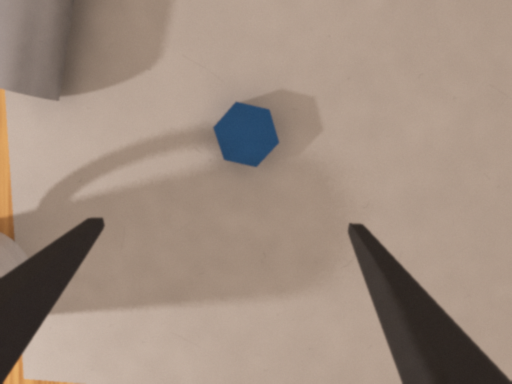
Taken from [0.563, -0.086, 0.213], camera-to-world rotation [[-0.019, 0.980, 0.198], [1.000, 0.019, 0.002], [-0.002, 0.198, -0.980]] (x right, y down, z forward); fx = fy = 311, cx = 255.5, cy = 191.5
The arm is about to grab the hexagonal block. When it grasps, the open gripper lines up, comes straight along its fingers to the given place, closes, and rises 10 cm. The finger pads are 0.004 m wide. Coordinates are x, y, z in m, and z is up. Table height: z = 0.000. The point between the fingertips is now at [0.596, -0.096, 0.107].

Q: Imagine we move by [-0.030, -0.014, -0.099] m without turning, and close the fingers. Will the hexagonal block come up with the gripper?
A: Yes
